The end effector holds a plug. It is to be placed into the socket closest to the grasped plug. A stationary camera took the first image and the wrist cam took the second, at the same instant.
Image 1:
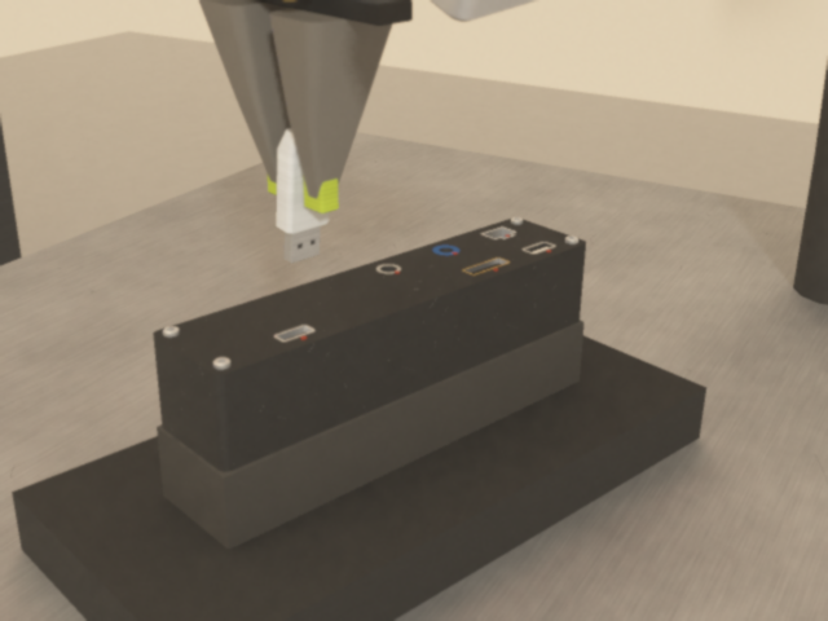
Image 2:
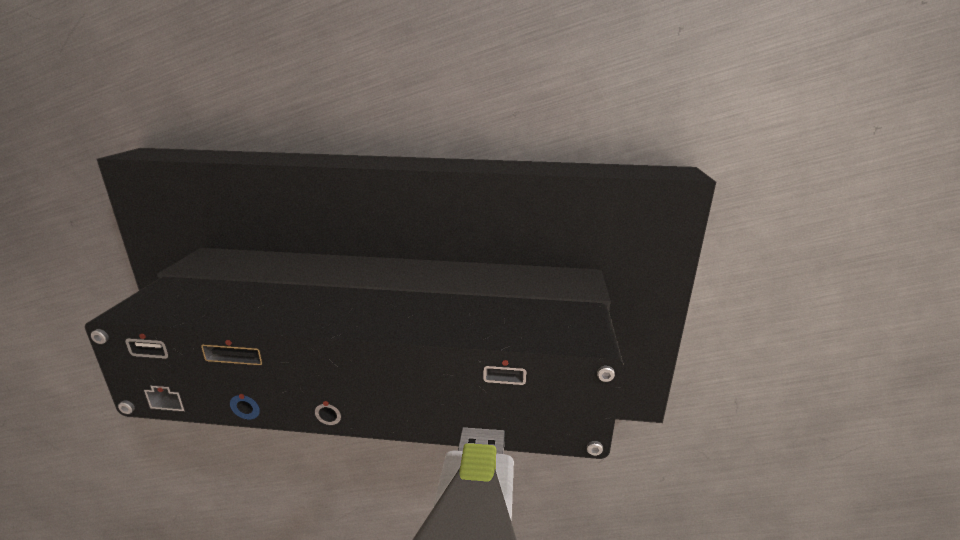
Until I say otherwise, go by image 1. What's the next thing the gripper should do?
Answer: Tilt the plug's back end 3 deg left and 5 deg away from the camera, pivoting on its tip. Shift the plug 3.4 mm left and 2.8 mm towards the camera. Then guide it straight in.
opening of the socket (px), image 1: [294, 333]
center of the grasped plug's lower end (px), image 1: [301, 256]
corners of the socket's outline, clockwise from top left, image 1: [275, 336], [304, 326], [312, 330], [284, 340]
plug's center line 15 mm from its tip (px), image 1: [303, 216]
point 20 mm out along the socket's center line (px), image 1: [292, 280]
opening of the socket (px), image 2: [504, 375]
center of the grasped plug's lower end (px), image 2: [483, 435]
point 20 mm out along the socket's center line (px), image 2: [500, 417]
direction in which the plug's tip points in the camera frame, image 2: [0.09, -0.32, 0.94]
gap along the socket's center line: 27.4 mm
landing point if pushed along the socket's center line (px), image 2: [491, 375]
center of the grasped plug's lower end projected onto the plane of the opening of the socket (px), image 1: [304, 329]
